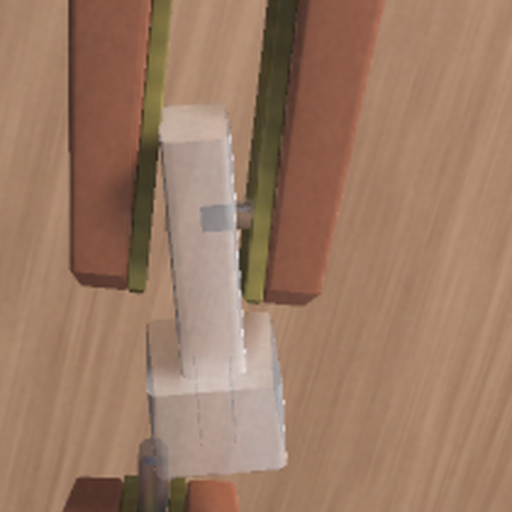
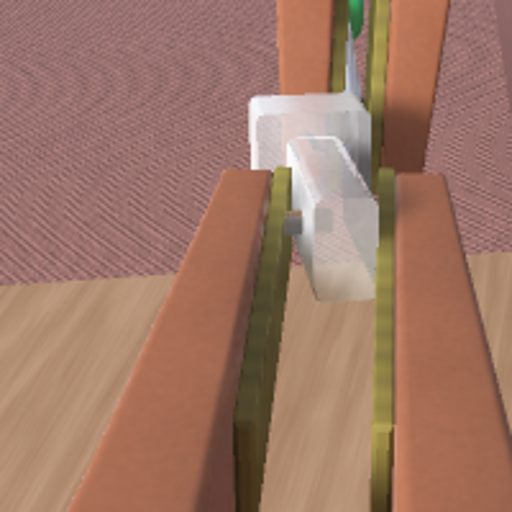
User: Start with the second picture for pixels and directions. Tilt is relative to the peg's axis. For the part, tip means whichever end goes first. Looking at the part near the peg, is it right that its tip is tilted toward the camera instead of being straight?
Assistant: No
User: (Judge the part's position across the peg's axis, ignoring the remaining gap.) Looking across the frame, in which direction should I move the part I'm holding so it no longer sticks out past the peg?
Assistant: To the right.
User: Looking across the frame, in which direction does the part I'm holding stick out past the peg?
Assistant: To the left.
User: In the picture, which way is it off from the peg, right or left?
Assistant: left
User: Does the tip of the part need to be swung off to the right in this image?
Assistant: Yes.
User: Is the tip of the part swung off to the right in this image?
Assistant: No.
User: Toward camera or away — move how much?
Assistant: 1.9 mm away from the camera.
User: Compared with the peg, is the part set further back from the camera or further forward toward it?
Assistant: Further forward
